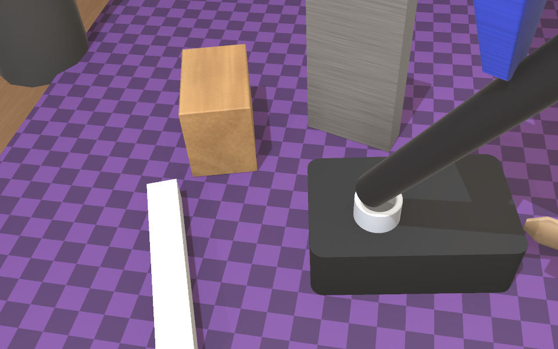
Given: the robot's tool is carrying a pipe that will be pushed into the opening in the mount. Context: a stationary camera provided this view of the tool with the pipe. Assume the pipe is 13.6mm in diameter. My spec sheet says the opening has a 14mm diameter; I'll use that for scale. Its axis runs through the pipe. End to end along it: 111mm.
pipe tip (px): x=371, y=190
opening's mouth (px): x=378, y=197
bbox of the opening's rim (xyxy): [361, 184, 396, 210]
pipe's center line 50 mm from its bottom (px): x=447, y=140
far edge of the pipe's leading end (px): x=375, y=175
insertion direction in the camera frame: [0.05, 0.68, 0.73]
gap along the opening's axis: 9.9 mm
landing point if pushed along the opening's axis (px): x=369, y=206
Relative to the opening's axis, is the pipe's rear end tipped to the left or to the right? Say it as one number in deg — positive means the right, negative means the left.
26
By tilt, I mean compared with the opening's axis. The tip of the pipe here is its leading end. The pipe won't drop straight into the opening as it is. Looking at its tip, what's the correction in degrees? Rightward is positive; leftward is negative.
+26°
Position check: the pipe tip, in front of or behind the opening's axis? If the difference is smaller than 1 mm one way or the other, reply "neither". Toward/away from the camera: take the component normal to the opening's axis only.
in front
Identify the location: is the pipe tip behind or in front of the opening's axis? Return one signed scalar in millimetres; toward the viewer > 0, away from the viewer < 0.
5.3
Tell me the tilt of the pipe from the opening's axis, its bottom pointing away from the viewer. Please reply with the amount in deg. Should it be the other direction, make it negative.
19
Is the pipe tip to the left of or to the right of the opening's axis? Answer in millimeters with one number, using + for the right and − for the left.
-3.1
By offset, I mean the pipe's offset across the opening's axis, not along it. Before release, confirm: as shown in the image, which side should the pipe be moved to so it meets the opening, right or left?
Right
